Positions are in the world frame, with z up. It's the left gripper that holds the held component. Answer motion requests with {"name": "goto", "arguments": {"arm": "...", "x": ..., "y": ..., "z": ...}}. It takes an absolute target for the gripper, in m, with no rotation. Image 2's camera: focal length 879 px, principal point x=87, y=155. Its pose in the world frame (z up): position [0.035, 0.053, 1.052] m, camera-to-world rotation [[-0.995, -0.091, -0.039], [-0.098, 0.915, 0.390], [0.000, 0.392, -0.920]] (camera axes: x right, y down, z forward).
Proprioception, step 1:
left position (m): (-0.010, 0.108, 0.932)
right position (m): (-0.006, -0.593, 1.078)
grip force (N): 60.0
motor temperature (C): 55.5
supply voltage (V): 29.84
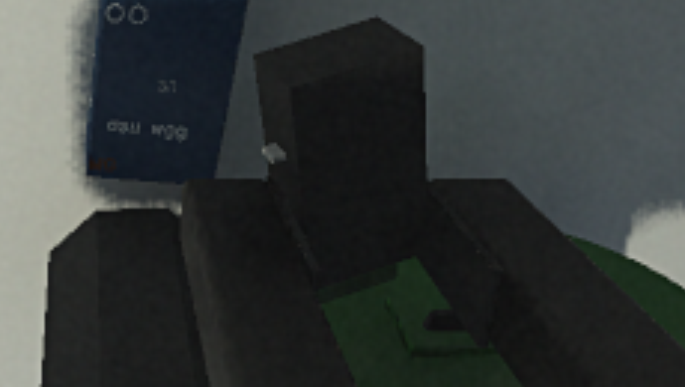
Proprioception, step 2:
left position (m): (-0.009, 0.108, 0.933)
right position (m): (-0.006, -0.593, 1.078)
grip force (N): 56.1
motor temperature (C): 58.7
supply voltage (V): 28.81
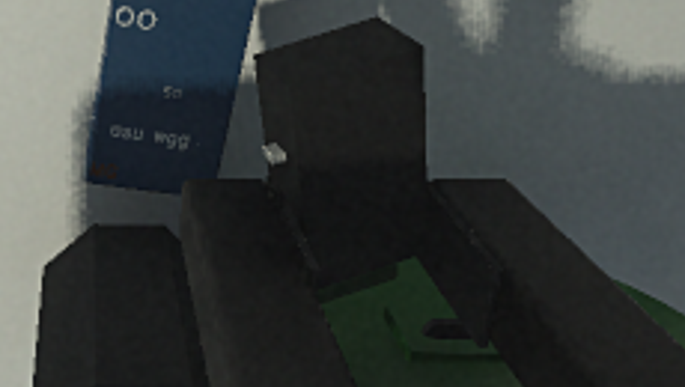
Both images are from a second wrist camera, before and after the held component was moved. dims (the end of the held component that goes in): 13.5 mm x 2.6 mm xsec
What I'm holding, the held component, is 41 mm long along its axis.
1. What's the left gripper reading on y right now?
0.108 m

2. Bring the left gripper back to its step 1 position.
{"name": "goto", "arguments": {"arm": "left", "x": -0.010, "y": 0.108, "z": 0.932}}
